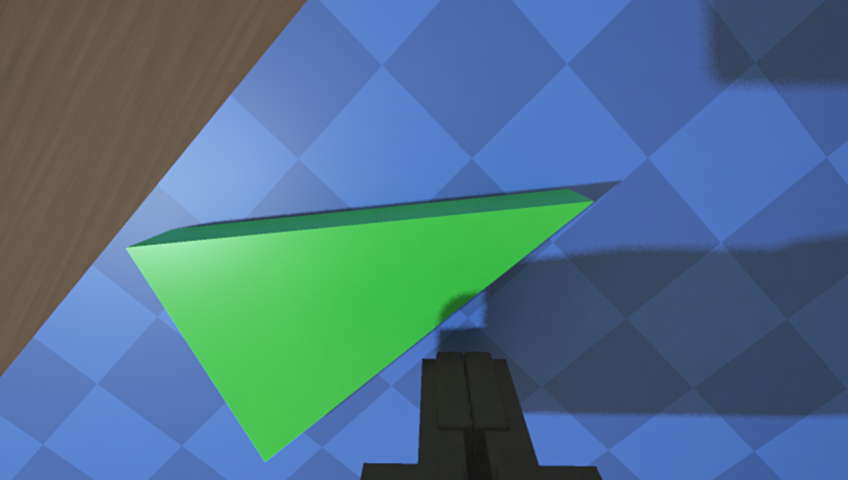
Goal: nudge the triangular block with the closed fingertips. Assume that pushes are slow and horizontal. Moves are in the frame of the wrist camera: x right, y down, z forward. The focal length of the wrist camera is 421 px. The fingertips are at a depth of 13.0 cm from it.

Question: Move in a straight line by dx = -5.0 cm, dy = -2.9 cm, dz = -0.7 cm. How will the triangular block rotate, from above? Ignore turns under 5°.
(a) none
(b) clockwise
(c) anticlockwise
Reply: a
